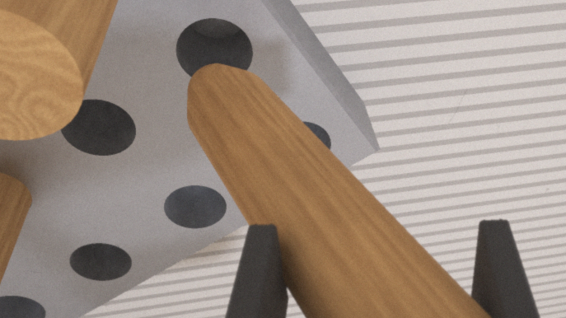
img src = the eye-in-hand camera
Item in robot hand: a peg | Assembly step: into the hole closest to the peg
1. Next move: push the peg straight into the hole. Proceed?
No. Tilt the peg's rear end 18° left and 9° to the far side, pivoting on its tip. Then guide it straight in.
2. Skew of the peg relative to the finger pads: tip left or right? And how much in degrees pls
31° left
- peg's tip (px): (214, 88)
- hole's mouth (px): (214, 52)
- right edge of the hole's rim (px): (252, 55)
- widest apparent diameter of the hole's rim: 77 px
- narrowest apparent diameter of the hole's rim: 66 px
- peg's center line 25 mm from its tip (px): (245, 128)
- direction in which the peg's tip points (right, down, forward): [-0.49, -0.48, 0.73]
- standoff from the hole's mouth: 20.8 mm
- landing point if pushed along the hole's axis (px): (215, 52)
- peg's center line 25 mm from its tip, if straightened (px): (212, 143)
